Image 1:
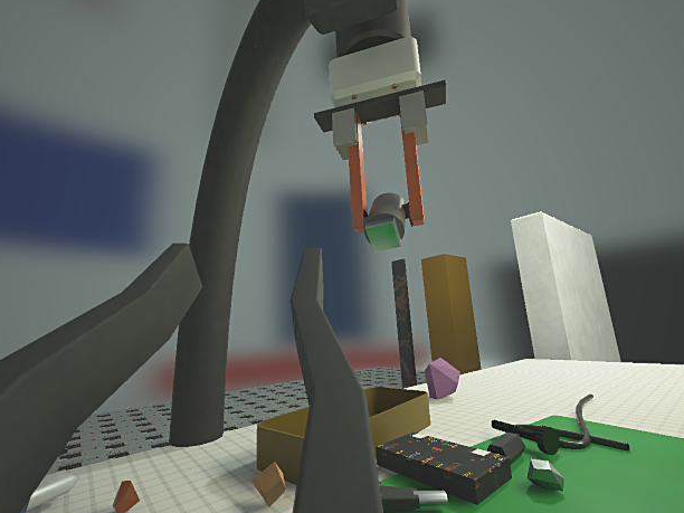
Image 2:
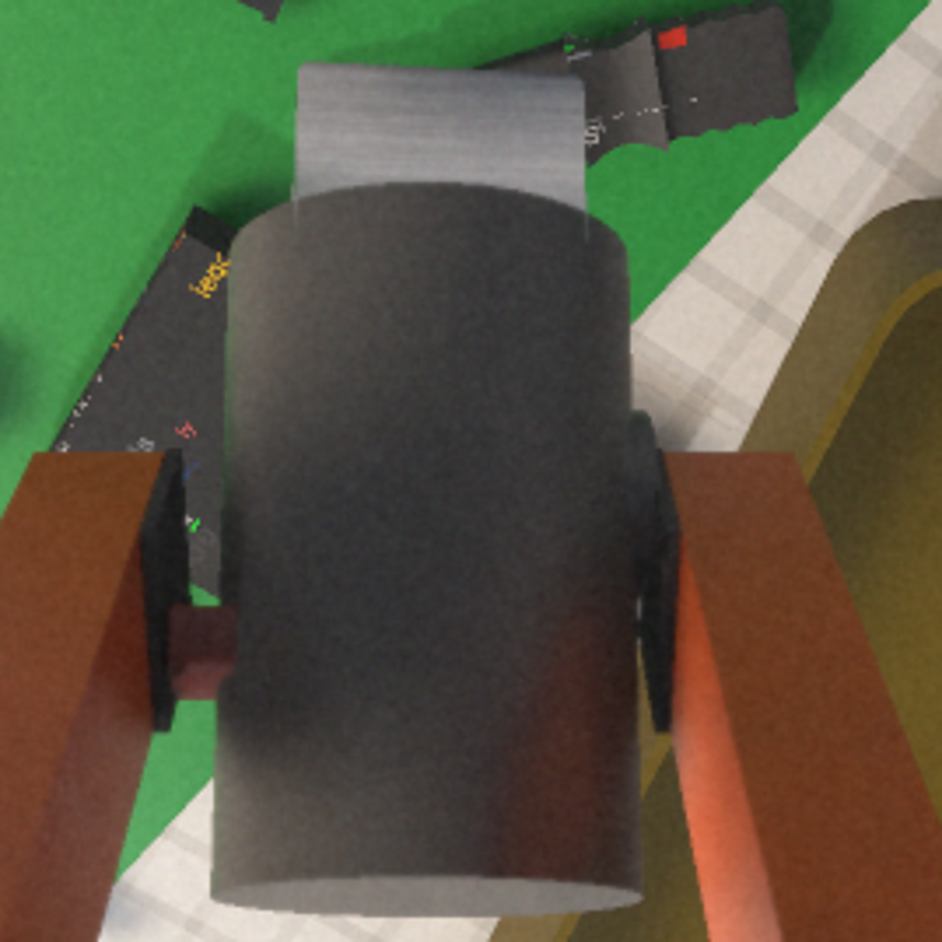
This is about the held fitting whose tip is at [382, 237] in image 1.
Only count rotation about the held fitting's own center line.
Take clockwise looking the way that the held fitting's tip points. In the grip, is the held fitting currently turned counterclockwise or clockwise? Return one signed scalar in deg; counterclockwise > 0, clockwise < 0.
-5

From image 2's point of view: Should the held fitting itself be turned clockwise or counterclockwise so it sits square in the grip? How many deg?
counterclockwise, 5°

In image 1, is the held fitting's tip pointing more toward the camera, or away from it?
toward

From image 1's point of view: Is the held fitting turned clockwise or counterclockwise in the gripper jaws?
counterclockwise
